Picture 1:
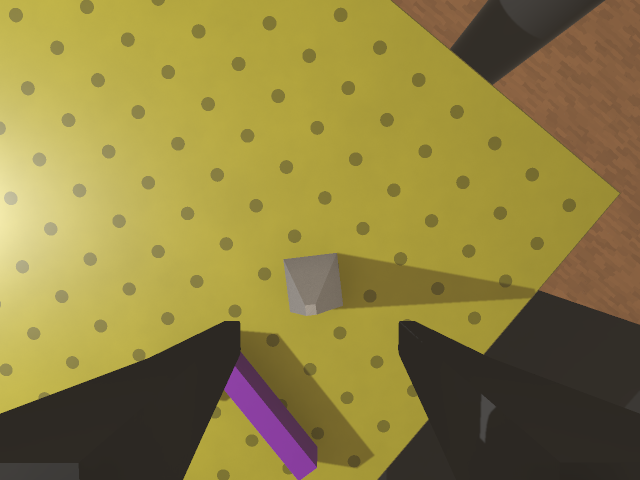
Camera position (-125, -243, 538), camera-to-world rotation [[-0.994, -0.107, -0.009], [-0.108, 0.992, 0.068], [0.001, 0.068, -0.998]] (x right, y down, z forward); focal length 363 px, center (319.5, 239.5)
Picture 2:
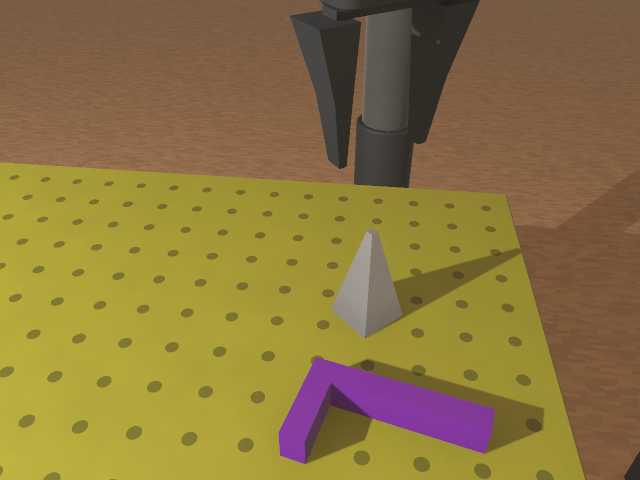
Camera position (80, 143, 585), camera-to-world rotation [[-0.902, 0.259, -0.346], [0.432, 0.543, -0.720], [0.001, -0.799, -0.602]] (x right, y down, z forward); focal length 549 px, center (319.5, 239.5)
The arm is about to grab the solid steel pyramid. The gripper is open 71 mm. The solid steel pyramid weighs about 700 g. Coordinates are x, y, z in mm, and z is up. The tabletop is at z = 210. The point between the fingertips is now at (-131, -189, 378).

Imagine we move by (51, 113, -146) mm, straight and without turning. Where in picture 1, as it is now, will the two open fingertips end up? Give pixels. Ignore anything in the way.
(205, 401) and (287, 401)

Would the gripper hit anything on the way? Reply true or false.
false
